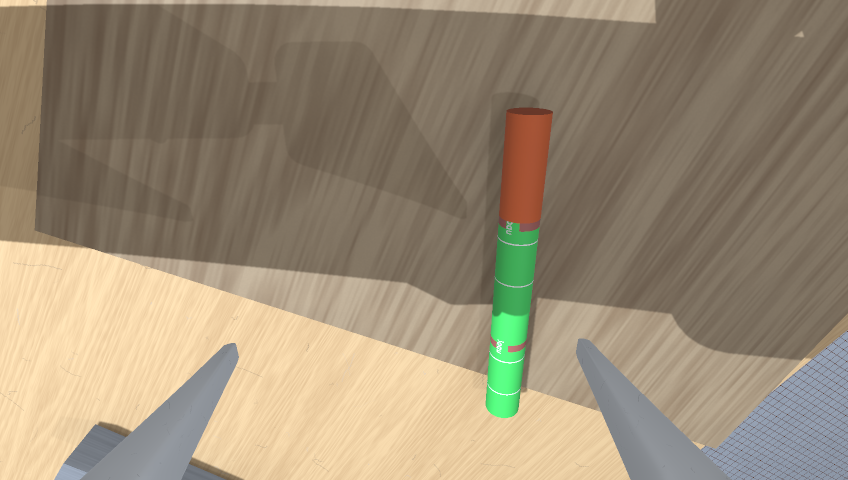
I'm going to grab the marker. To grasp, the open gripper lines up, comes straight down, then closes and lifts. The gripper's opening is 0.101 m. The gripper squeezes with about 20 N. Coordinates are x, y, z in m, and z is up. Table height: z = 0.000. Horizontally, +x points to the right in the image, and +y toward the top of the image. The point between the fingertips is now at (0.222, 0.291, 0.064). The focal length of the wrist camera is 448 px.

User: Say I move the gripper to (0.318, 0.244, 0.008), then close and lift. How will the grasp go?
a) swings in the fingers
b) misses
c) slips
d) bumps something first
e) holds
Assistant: d
